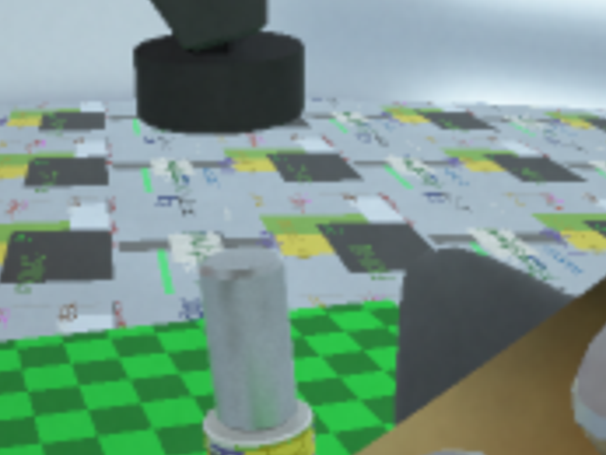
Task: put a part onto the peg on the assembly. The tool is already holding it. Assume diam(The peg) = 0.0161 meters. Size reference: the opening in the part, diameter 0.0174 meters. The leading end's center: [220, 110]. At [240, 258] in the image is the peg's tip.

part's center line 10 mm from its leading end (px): [218, 51]
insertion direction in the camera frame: [0.09, 0.92, 0.37]
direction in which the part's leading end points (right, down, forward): [0.01, 0.88, 0.48]
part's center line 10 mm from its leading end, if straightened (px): [213, 50]
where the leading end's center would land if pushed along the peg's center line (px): [238, 283]
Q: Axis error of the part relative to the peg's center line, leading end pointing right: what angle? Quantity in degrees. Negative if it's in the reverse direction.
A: -4
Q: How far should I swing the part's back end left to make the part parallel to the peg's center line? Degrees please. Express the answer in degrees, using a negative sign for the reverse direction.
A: 4
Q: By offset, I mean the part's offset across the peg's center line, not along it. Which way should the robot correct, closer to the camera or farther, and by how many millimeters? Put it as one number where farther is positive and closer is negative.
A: +13.9 mm
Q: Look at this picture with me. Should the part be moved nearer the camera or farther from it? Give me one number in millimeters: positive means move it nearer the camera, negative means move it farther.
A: -13.9 mm
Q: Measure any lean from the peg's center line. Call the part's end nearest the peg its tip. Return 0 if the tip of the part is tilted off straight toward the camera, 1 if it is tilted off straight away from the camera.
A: 1
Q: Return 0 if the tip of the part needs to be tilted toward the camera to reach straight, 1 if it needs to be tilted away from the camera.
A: 0
